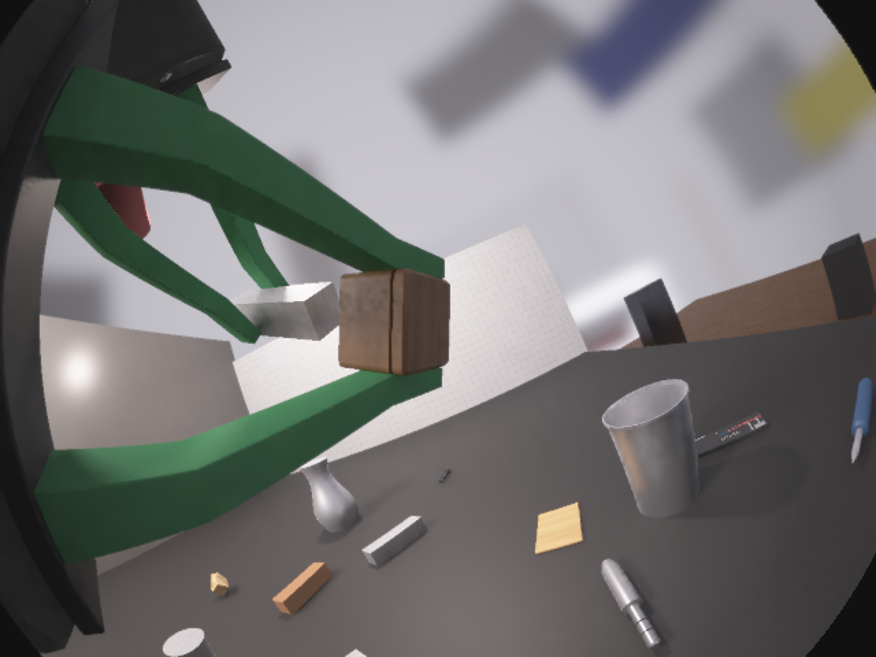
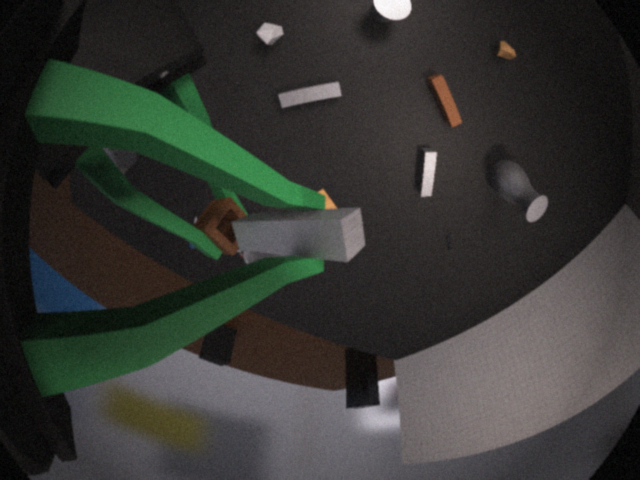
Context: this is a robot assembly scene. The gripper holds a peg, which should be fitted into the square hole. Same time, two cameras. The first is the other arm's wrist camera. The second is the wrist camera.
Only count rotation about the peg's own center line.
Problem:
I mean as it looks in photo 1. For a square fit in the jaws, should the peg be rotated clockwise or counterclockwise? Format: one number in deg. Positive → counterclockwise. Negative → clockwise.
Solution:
21
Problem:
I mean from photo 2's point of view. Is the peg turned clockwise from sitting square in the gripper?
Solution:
No
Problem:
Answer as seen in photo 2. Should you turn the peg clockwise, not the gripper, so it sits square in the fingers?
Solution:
Yes
